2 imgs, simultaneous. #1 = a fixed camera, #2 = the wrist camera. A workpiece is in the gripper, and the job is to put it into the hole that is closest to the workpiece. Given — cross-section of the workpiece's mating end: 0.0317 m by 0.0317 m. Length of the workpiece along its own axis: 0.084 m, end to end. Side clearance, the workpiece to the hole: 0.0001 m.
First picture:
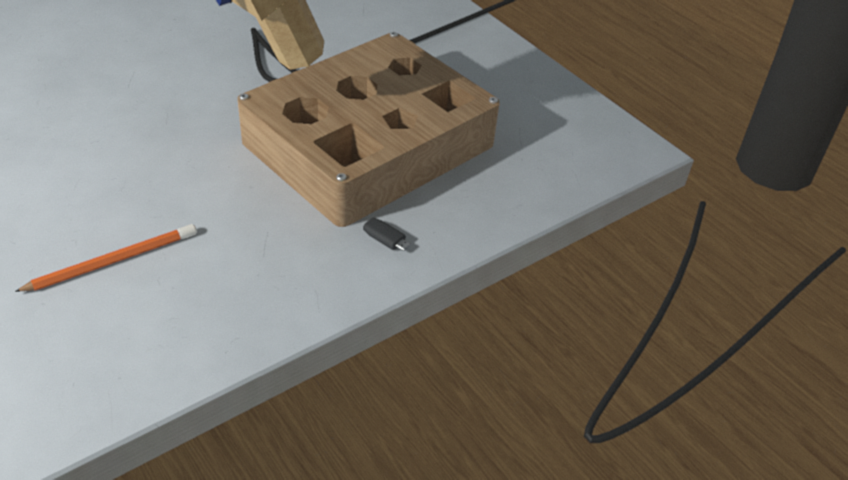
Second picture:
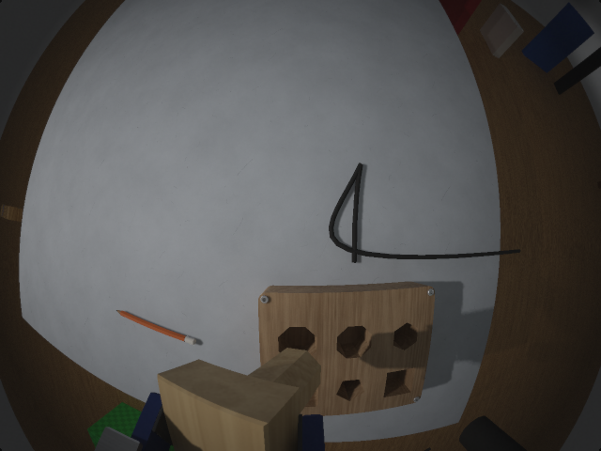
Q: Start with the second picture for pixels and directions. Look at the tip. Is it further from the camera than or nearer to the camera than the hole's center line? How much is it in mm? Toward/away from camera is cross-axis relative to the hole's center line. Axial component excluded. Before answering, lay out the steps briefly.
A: The second picture: tip at (296, 371), hole at (297, 344)
The first picture: tip at (302, 51), hole at (305, 110)
Let g be the gap along the axis, d the offset away from the second picture's camera, and s the offset to the right in the second picture
s ≈ 0.0 mm
In the second picture it looks 17.9 mm out along the axis: 0.39 g + 0.92 d = 17.9
In the first picture it looks 40.1 mm out along the axis: 0.81 g - 0.49 d + 0.32 s = 40.1
Solving: g = 48.8 mm, d = -1.2 mm
Answer: 1.2 mm nearer

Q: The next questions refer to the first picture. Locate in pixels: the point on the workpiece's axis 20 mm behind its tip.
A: (291, 29)

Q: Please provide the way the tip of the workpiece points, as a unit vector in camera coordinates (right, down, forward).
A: [0.25, 0.55, 0.80]

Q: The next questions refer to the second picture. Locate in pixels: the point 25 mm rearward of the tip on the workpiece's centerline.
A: (279, 388)

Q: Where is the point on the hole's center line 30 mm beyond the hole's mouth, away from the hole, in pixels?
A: (296, 360)

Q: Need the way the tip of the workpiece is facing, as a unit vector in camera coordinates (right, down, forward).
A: [0.35, 0.17, 0.92]

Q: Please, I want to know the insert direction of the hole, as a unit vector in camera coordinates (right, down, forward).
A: [0.00, 0.11, 0.99]

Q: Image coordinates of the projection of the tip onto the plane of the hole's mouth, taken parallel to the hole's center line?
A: (297, 343)

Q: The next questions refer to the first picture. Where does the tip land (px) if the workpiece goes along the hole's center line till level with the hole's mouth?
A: (304, 109)

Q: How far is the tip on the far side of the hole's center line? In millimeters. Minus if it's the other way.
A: 1.2
